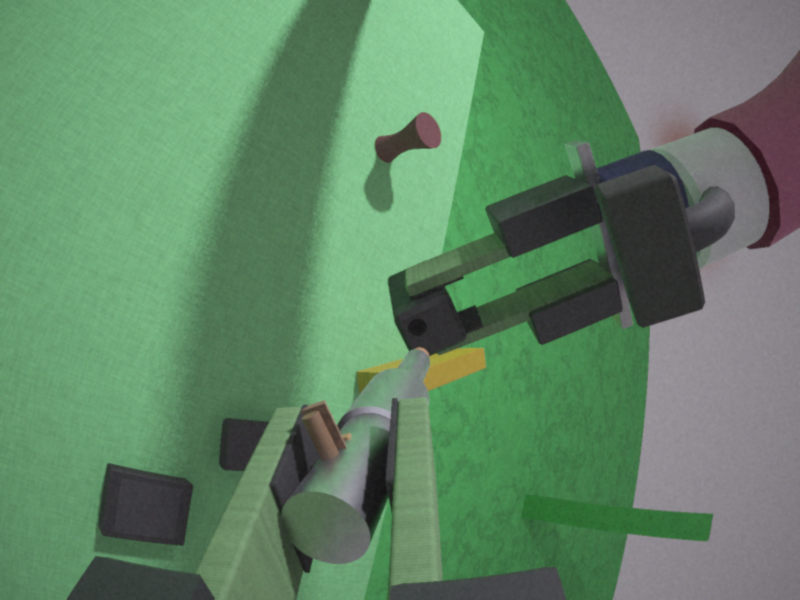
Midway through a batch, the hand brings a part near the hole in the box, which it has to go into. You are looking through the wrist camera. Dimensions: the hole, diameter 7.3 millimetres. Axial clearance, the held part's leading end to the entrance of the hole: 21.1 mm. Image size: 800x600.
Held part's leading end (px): (419, 356)
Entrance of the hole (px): (417, 327)
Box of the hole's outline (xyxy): [408, 318, 427, 336]
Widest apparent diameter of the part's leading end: 19 px
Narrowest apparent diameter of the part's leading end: 18 px
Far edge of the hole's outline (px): (419, 335)
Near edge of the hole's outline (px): (415, 319)
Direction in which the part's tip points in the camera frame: [0.19, -0.15, 0.97]
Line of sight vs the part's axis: 18 deg
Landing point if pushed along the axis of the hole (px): (413, 329)
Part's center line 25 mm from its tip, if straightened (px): (430, 398)

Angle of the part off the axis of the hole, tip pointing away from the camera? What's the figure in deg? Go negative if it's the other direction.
17

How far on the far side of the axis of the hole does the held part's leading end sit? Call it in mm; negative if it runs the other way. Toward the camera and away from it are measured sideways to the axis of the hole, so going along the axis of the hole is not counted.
0.4
